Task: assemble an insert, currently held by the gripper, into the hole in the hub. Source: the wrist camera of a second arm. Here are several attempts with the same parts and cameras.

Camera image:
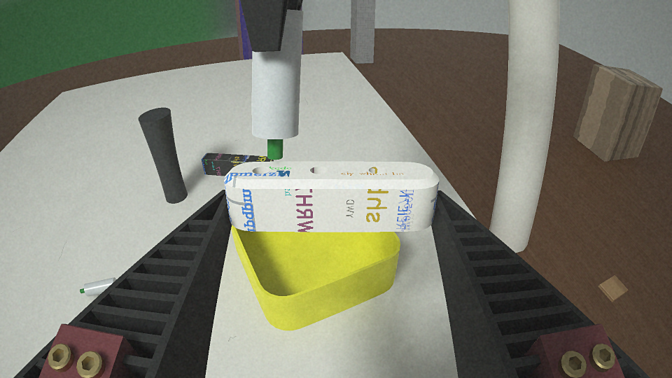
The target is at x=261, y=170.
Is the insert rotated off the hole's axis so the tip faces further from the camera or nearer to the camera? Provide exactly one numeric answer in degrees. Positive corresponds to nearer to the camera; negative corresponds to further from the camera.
2
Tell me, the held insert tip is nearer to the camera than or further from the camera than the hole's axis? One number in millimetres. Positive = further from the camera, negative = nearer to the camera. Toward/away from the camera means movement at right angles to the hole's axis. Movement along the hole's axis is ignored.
6.3
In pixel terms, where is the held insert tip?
x=275, y=157

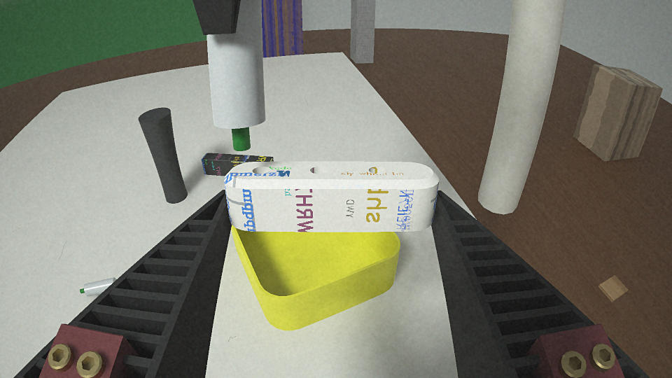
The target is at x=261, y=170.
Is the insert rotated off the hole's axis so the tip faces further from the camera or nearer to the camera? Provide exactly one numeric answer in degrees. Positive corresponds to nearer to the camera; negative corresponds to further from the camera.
0
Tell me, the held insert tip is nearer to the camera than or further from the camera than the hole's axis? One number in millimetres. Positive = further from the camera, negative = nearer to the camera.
-3.5
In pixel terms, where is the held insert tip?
x=242, y=148

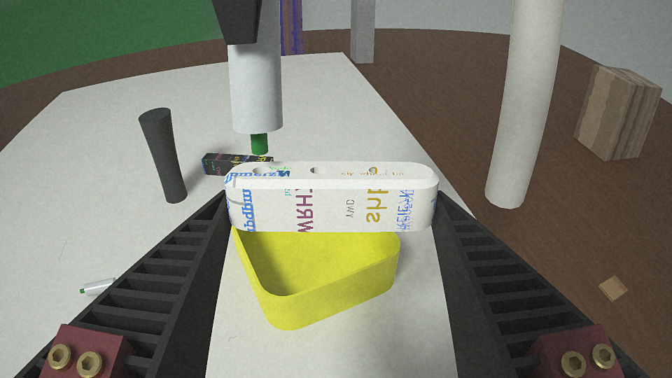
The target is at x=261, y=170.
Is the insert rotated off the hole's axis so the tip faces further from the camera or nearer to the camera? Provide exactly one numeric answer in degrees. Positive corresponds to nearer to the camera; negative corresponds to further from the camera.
0
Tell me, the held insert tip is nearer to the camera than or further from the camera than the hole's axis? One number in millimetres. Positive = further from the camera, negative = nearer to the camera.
0.0
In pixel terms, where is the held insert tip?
x=260, y=152

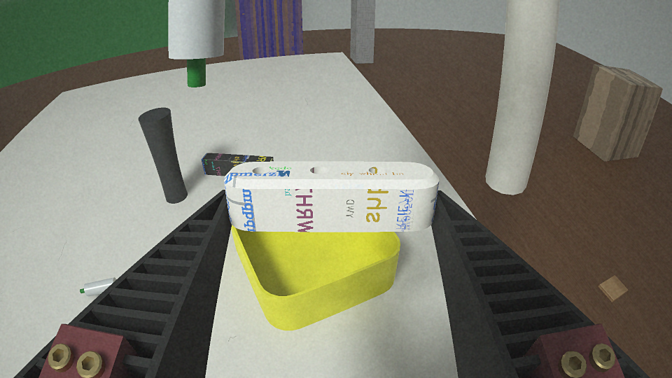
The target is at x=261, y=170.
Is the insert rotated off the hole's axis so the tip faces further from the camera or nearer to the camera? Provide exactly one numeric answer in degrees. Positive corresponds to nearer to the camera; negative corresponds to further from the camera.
-2
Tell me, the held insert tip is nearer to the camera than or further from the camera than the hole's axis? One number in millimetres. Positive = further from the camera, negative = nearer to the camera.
-4.1
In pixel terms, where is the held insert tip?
x=196, y=85

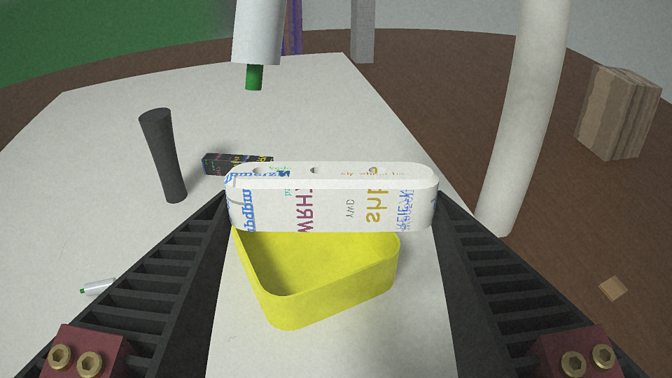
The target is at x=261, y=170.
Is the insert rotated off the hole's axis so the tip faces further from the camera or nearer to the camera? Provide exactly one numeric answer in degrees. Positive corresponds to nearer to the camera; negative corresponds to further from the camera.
3
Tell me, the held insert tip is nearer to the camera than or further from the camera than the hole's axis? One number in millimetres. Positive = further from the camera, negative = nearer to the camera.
6.4
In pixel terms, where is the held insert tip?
x=253, y=89

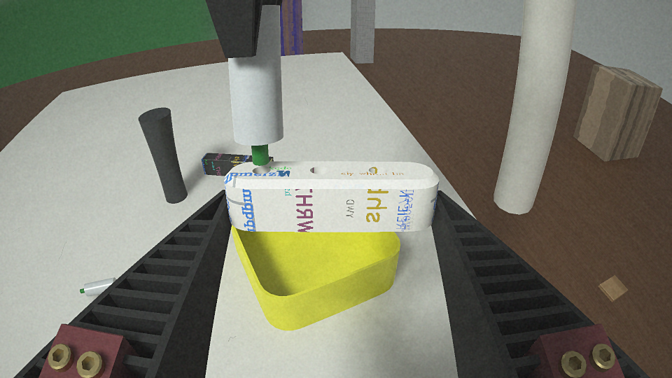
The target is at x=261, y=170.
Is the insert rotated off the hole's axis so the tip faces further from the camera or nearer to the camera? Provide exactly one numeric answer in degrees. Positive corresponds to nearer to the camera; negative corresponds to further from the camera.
0
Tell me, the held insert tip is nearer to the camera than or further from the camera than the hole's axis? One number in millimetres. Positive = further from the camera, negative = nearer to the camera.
0.0
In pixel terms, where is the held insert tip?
x=260, y=162

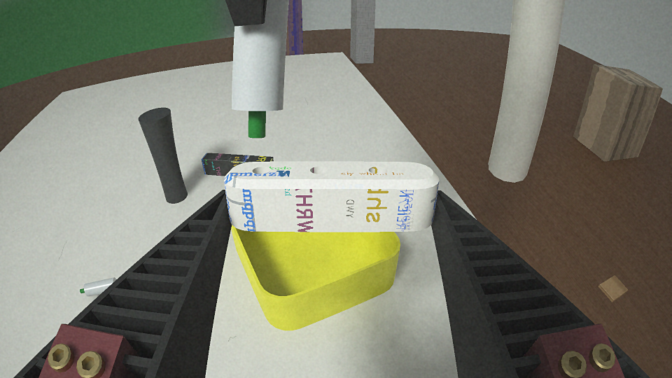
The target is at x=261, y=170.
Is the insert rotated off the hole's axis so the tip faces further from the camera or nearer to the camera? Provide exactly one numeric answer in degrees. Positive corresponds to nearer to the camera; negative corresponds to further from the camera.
8
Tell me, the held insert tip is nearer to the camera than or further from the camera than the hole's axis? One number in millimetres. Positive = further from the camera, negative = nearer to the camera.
-2.9
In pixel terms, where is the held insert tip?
x=256, y=137

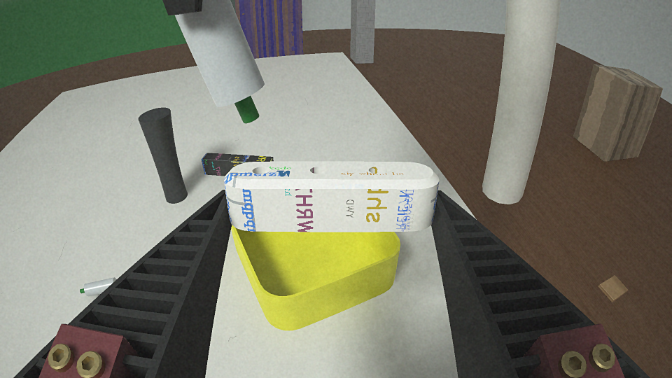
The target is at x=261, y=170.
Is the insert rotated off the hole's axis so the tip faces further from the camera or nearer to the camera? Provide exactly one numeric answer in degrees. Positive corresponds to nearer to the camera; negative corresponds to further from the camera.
-4
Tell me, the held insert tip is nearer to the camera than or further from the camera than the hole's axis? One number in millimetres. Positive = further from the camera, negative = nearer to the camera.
-2.7
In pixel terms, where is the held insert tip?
x=251, y=119
